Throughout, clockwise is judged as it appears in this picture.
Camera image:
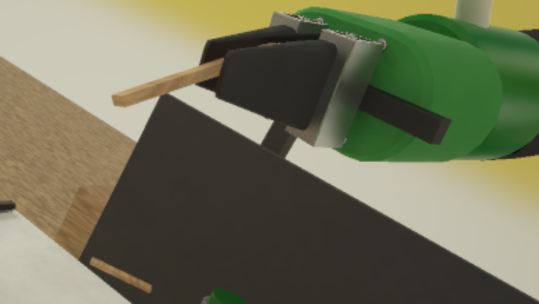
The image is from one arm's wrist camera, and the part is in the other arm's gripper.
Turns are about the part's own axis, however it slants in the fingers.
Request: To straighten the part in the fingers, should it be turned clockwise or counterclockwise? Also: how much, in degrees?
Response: Clockwise, 19°
